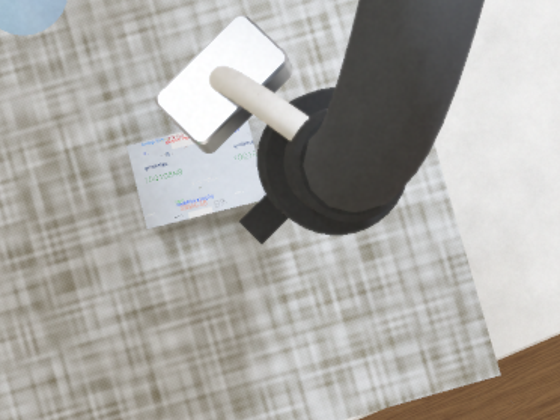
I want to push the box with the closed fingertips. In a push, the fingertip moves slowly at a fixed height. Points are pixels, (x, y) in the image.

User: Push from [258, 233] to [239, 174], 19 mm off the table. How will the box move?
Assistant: It slides, and turns counterclockwise by about 30° (seen from above).
